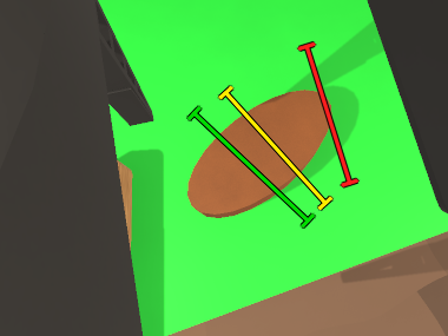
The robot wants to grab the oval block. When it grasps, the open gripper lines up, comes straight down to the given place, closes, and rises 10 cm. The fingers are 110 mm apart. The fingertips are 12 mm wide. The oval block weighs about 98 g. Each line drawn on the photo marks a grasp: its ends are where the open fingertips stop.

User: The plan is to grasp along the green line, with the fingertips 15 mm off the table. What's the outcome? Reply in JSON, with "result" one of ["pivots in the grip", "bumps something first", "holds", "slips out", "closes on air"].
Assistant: {"result": "holds"}
